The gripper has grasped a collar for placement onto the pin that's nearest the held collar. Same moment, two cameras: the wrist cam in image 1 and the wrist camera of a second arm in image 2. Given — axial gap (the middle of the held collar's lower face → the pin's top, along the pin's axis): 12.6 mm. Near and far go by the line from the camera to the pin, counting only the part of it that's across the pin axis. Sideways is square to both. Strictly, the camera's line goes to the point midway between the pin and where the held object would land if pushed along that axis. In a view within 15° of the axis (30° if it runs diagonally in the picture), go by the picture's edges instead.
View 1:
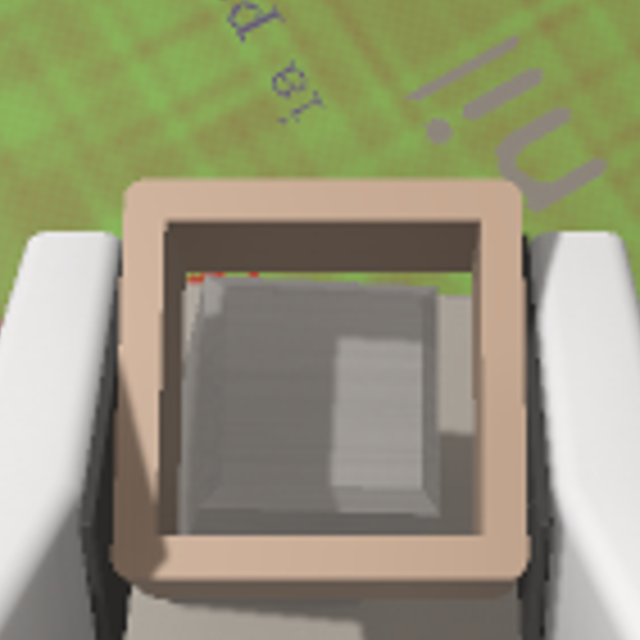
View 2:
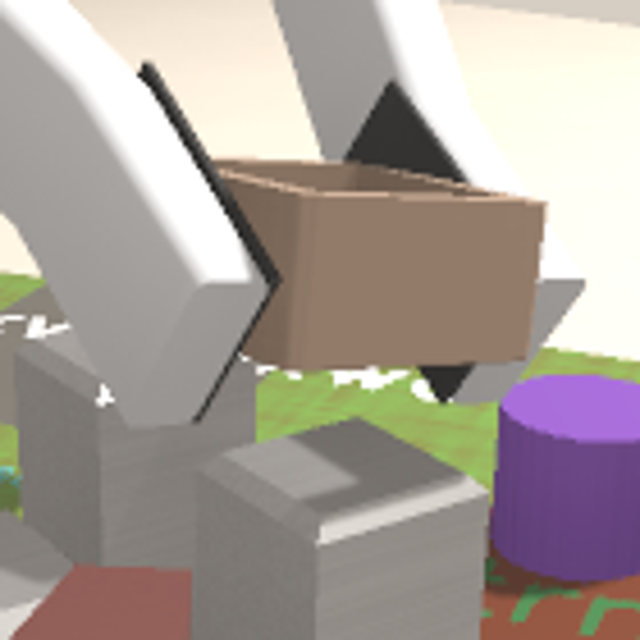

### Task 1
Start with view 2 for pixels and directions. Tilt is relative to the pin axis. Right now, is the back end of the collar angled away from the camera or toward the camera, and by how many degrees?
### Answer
Away from the camera, 9 degrees
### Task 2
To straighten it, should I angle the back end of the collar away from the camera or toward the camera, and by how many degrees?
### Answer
Toward the camera, 9 degrees
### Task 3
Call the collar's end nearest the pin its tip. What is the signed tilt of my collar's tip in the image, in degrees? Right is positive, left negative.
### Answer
-5°
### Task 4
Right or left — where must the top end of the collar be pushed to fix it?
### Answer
It must be pushed to the left.
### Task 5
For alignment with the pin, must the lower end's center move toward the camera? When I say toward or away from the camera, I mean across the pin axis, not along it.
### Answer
Yes
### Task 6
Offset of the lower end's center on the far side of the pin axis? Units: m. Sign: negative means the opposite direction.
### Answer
0.0054
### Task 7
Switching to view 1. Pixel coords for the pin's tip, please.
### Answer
(324, 388)
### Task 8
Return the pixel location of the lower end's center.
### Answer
(327, 412)
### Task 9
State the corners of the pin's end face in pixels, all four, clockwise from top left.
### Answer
(227, 289), (420, 298), (422, 488), (222, 482)
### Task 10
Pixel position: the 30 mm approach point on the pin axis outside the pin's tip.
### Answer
(373, 288)
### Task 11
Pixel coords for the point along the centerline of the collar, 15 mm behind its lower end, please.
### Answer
(322, 379)
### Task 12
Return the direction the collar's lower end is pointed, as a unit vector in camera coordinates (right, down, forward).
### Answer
[0.00, 0.25, 0.97]
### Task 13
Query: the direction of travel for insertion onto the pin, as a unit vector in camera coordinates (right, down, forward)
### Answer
[-0.16, 0.32, 0.93]
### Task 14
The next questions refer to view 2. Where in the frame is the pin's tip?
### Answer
(341, 462)
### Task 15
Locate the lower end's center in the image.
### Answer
(322, 334)
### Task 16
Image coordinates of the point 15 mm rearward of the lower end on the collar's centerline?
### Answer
(336, 194)
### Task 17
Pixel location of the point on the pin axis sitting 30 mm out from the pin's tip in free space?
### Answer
(348, 189)
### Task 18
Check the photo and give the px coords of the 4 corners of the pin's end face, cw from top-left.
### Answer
(220, 452), (358, 416), (465, 472), (322, 515)
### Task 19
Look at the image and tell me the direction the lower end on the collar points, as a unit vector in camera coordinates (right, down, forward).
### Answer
[-0.09, 0.96, 0.28]
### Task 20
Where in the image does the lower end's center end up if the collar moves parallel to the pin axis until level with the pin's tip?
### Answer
(320, 442)
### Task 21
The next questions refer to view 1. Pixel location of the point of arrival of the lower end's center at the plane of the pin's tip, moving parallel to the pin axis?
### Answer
(309, 446)
